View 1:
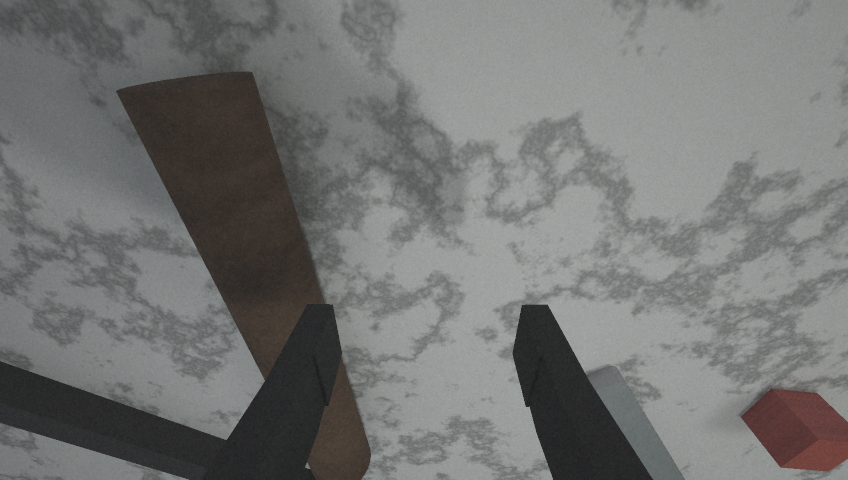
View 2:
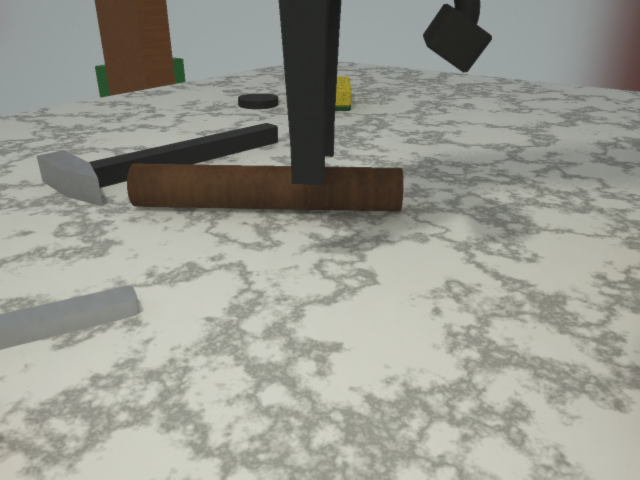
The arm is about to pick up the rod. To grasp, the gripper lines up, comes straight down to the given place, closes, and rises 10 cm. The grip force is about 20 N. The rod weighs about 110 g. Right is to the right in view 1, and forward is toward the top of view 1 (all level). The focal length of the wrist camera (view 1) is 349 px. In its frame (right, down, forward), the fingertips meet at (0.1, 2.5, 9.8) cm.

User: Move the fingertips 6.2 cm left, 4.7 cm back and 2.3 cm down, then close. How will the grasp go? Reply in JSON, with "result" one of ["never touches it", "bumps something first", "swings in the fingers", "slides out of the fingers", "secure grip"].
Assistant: {"result": "slides out of the fingers"}

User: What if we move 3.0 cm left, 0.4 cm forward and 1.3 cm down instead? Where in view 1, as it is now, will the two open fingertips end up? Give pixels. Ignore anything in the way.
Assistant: (247, 286) and (410, 286)

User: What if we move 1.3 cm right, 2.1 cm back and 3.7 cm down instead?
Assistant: (397, 297) and (522, 297)
